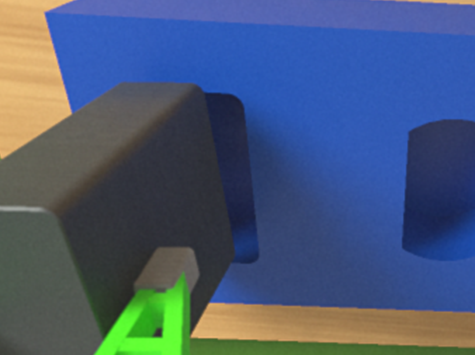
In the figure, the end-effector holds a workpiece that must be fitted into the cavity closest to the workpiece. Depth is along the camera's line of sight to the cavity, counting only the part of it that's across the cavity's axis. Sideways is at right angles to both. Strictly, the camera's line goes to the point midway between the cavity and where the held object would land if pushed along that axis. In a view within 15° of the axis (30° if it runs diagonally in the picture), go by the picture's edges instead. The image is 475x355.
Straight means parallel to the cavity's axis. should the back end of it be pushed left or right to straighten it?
right

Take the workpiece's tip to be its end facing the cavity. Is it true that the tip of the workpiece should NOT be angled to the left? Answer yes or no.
no

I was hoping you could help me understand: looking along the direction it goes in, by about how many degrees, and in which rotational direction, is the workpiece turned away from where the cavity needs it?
3° counterclockwise

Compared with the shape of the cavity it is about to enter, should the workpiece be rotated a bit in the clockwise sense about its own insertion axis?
Yes

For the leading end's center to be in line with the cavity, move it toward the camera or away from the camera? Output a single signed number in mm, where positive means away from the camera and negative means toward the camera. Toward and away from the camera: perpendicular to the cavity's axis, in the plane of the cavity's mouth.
2.3

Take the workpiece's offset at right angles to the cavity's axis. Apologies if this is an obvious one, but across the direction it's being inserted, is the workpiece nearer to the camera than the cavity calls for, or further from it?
nearer

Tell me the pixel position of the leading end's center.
(181, 178)

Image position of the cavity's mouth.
(209, 184)

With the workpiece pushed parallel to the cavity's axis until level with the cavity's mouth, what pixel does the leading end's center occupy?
(190, 165)

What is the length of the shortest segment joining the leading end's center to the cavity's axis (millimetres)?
7.7 mm
